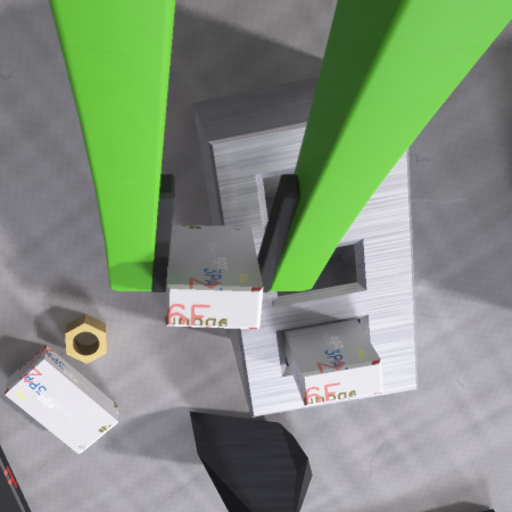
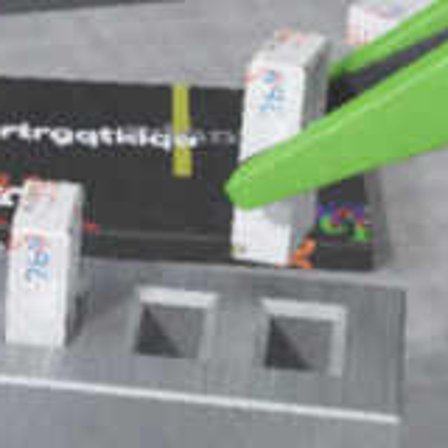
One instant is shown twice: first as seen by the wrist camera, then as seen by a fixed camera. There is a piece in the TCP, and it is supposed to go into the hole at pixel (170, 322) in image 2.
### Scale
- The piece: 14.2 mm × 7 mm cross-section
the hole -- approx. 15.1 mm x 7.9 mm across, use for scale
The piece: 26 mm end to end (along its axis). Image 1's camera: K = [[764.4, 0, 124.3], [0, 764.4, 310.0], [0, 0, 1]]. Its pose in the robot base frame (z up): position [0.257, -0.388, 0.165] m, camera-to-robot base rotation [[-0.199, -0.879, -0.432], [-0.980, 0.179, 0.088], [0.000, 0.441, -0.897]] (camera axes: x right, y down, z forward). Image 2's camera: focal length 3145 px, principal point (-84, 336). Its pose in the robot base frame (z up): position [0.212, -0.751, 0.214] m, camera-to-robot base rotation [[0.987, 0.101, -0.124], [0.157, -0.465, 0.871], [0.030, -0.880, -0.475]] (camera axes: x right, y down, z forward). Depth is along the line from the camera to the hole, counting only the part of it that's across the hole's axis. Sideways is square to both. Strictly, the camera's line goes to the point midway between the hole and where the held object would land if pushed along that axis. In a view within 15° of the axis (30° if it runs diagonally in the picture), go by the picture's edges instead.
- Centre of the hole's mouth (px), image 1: (316, 273)
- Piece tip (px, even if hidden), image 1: (209, 243)
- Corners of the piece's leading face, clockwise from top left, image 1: (173, 226), (247, 228), (245, 259), (172, 257)
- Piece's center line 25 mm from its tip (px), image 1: (213, 305)
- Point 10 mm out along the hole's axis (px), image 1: (329, 296)
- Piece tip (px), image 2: (272, 243)
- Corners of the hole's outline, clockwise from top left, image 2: (143, 291), (207, 297), (197, 355), (132, 348)
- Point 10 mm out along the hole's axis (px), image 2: (176, 249)
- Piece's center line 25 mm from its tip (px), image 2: (290, 55)
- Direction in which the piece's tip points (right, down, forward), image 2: [-0.04, 0.91, 0.41]
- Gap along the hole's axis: 2.7 mm
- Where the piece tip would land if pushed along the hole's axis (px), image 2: (270, 262)
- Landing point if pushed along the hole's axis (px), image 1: (207, 237)
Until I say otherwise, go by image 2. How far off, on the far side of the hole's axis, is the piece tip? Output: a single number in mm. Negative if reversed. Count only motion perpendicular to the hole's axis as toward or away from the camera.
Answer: +18.4
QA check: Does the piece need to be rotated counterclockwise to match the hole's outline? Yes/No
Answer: Yes
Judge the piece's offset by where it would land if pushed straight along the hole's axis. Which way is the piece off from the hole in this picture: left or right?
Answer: right
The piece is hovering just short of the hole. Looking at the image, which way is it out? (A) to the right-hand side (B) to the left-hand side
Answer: A
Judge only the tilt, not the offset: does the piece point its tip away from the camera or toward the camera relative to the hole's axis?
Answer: Toward
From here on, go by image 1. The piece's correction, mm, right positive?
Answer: 15.5 mm
